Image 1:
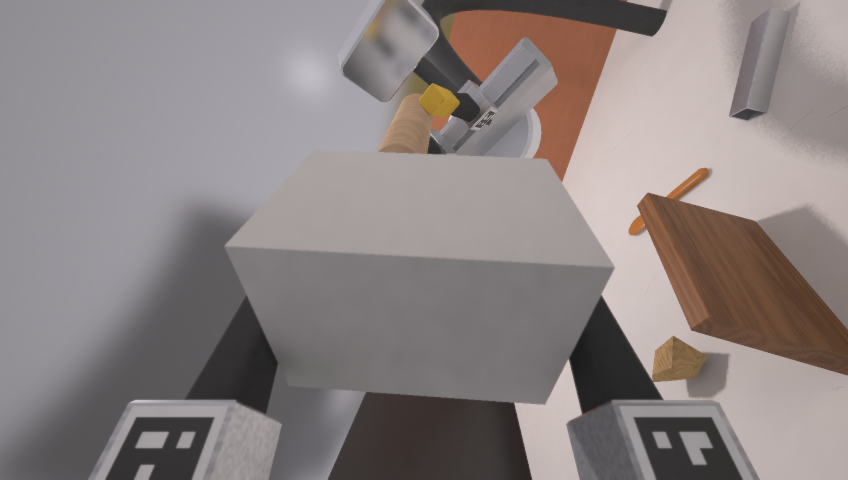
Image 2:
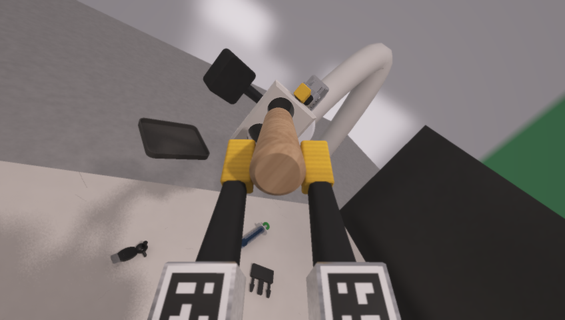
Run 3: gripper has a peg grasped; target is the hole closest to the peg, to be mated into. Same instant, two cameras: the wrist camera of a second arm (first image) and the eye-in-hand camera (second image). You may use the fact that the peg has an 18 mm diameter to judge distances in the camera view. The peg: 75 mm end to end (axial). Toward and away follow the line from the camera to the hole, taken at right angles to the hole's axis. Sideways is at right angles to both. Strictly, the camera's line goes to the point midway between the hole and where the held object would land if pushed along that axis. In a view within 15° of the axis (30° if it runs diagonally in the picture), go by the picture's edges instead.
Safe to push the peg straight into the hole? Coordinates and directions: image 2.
No. Move the peg 1.8 mm right and 2.7 mm toward the top of the picture. Then push it straight in.

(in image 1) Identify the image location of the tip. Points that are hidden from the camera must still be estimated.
[397, 172]

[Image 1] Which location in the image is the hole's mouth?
[375, 203]

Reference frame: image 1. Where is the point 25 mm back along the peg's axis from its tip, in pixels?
[405, 145]

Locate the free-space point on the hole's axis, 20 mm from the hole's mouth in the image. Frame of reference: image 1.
[387, 173]

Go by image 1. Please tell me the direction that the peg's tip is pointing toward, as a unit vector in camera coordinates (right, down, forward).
[-0.07, 0.60, -0.79]

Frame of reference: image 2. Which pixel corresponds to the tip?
[278, 121]

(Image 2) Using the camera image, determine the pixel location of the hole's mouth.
[280, 111]

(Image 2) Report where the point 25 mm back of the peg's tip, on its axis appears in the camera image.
[278, 131]

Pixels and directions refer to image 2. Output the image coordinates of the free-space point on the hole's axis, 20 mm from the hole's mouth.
[281, 116]

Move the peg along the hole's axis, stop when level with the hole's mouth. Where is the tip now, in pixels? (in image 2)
[278, 115]

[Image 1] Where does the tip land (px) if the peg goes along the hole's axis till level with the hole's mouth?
[387, 205]
